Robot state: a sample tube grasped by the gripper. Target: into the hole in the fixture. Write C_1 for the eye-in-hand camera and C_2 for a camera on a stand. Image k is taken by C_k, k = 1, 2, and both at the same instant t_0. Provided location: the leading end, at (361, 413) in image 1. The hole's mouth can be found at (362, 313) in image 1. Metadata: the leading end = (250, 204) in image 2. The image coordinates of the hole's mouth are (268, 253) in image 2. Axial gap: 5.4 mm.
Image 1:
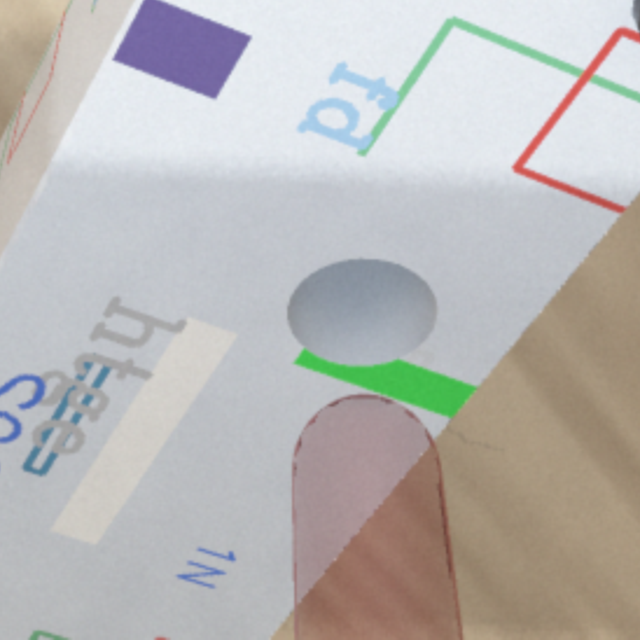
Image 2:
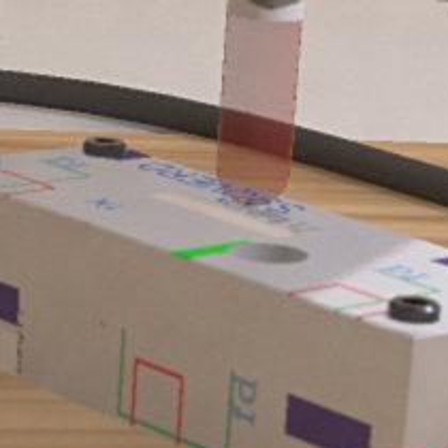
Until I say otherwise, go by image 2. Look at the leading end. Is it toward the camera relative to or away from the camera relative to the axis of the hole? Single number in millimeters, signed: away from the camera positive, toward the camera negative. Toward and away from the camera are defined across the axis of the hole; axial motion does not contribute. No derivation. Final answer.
1.2

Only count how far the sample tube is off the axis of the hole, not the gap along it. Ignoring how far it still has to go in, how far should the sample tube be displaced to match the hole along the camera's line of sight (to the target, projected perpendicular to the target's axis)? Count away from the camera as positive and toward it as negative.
-1.2 mm

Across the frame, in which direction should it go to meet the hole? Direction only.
right

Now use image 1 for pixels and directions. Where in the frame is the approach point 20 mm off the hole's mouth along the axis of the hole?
(386, 611)

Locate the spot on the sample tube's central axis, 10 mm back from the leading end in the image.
(372, 562)

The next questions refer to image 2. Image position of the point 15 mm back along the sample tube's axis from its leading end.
(260, 76)

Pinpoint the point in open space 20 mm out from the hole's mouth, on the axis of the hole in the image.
(281, 83)

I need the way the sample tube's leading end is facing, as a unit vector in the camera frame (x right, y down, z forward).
[-0.07, 0.94, 0.34]

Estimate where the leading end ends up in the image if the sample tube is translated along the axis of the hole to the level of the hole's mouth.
(247, 249)

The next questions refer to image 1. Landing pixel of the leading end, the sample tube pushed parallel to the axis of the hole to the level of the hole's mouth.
(356, 344)
